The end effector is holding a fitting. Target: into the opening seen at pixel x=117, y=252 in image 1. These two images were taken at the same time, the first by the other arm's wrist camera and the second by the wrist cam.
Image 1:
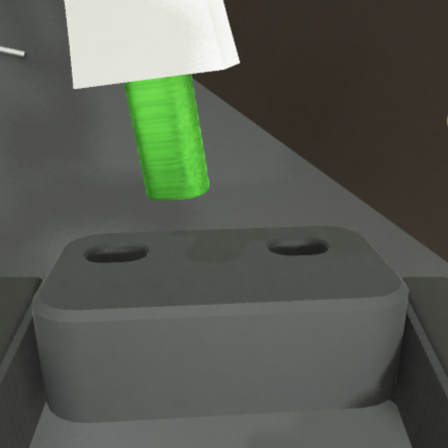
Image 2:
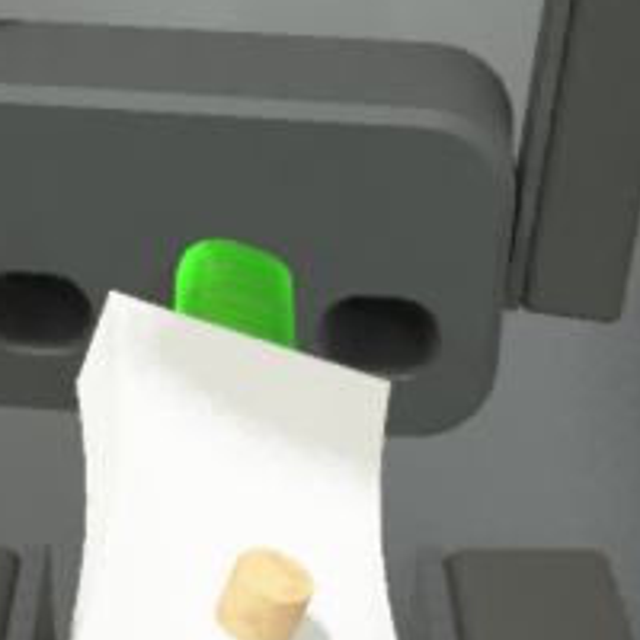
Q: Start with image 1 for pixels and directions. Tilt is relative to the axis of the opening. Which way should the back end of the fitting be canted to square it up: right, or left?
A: It should be canted right.

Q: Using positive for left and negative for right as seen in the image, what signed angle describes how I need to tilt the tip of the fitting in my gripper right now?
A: 7.7°

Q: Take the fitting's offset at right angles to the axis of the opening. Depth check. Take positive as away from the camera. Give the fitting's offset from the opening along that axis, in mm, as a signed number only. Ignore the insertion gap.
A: -14.1

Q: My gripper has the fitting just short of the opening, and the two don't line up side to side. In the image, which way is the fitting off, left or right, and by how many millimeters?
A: Right, 11.1 mm

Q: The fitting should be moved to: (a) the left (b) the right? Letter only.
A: a
